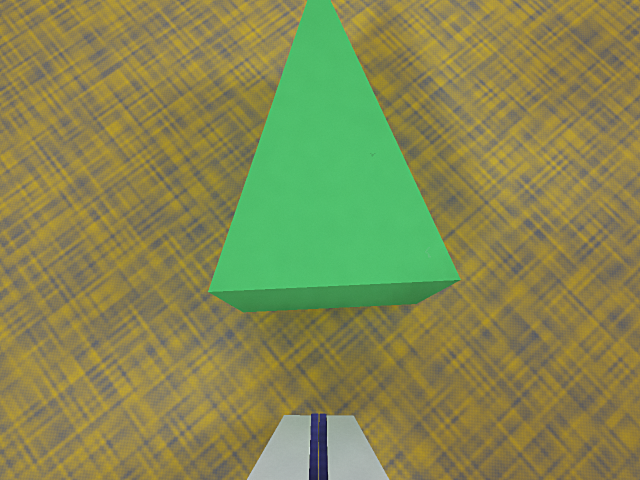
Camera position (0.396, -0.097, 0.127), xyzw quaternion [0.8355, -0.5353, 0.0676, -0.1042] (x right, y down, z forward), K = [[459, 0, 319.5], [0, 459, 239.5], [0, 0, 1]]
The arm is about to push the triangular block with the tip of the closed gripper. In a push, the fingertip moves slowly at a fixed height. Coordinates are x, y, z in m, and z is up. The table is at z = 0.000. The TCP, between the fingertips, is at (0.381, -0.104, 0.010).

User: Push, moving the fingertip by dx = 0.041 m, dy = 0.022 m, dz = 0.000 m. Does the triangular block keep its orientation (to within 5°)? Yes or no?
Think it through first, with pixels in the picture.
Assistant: The push goes from (318, 426) to (307, 235).
In the picture, it goes mostly up.
The center of mass is at (326, 201). Projected to the push's height, it's at (326, 214).
The push's line passes left of the center of mass.
Pushing up, left of the center of mass, turns it clockwise.
Answer: No

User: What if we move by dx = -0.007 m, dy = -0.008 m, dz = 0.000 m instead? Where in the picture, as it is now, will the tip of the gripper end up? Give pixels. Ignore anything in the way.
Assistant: (337, 470)
